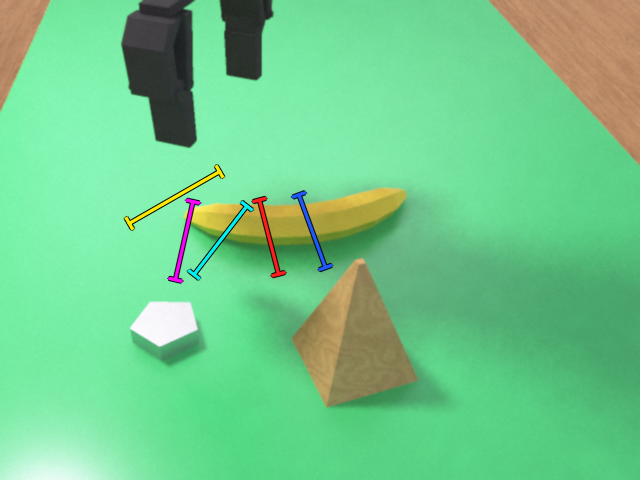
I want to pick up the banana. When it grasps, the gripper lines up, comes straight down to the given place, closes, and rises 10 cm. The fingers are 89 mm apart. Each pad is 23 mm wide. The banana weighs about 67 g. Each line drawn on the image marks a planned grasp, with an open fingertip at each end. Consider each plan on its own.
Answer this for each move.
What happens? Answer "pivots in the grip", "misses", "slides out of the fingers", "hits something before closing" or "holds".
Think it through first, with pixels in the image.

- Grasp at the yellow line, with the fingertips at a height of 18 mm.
Open fingertips: (129, 223) and (219, 171)
Way in: clear.
Between the pads: nothing. They close 8 mm short of it.
Answer: misses

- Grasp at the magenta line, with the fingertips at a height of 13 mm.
Open fingertips: (193, 201) and (175, 279)
Way in: clear.
The fingers overlap it by 5 mm from their tips.
They meet a corner or a slope.
That's too steep for friction to hold.
Answer: slides out of the fingers
